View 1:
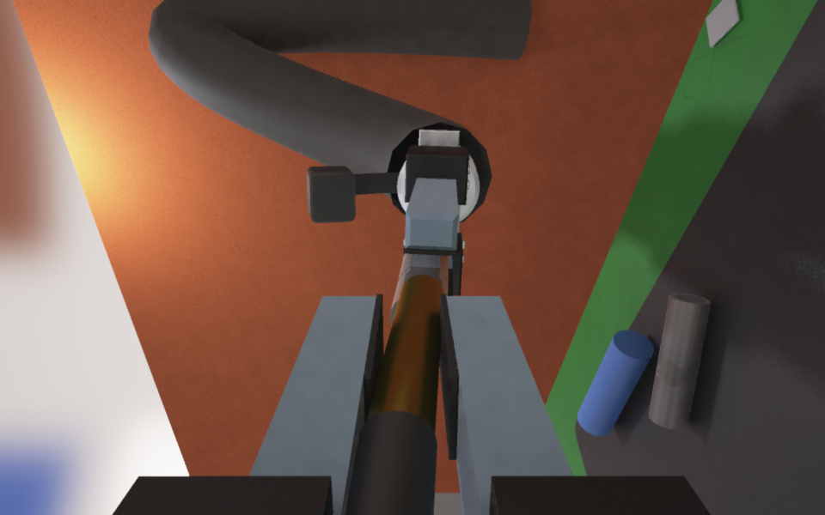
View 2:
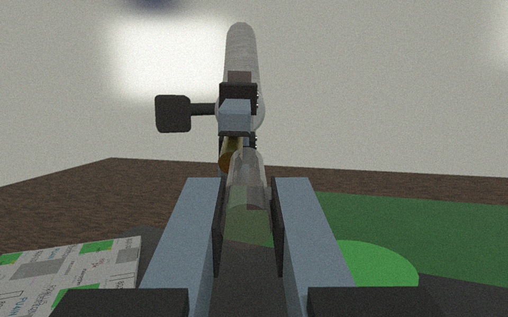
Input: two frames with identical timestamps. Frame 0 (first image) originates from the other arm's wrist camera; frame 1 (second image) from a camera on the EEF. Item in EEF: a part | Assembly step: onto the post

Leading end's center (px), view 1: (418, 319)
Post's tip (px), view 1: (422, 294)
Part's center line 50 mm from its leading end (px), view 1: (425, 264)
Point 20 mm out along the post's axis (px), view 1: (426, 271)
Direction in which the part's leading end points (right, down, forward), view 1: [-0.07, 0.32, -0.94]
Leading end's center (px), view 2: (246, 162)
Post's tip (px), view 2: (230, 163)
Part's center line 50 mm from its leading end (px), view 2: (246, 209)
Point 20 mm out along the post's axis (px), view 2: (228, 178)
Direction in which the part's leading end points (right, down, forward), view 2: [-0.02, -0.34, 0.94]
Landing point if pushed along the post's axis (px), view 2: (246, 161)
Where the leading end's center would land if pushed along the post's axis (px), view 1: (418, 321)
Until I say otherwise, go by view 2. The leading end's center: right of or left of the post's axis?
Right
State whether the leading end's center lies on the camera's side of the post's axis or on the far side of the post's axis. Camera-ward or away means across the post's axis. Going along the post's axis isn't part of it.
Camera's side
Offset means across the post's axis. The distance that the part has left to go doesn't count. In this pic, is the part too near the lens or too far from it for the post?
Too near
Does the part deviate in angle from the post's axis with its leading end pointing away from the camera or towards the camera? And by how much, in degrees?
Away, 1°
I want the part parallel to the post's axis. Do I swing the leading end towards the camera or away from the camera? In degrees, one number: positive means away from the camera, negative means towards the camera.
-1
